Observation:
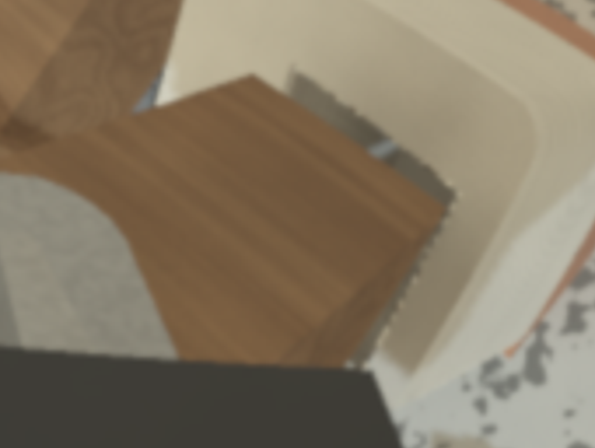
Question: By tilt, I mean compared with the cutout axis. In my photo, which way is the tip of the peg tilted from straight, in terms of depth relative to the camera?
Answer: Away from the camera

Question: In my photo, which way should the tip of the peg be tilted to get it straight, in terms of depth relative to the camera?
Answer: Toward the camera

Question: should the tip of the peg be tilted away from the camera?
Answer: no

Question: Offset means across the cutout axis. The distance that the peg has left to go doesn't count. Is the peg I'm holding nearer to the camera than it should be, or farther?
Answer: It's nearer than it should be.

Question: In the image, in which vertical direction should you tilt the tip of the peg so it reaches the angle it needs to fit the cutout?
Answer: Down

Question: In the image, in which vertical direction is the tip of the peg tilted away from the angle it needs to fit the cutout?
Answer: Up

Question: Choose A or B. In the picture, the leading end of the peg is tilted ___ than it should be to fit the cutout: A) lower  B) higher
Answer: B

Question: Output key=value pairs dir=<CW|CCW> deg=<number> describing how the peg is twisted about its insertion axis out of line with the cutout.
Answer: dir=CW deg=4

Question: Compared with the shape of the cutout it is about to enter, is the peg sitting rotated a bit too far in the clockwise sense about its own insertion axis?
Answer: Yes

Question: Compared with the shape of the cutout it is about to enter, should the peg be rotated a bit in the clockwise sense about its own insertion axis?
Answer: No
